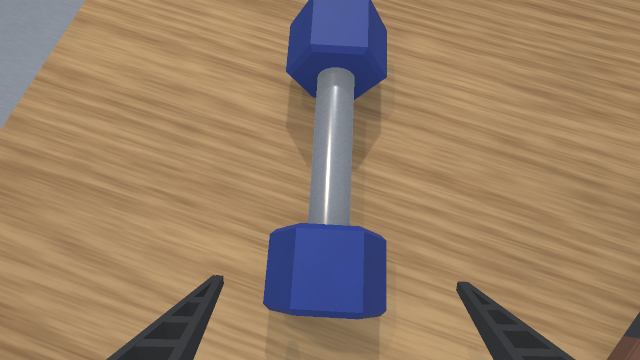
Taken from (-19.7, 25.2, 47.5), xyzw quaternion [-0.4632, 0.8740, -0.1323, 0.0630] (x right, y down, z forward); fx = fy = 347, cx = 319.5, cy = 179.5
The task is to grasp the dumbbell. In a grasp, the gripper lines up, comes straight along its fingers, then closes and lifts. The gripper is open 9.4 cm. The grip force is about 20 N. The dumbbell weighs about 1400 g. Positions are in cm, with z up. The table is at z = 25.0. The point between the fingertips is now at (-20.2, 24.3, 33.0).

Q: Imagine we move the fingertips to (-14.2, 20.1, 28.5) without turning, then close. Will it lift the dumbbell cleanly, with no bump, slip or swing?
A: No

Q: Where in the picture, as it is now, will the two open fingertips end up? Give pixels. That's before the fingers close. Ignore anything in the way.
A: (255, 150) and (415, 155)

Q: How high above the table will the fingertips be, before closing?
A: 3.5 cm

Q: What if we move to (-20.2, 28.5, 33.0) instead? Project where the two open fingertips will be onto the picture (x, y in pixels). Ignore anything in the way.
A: (128, 343) and (374, 349)
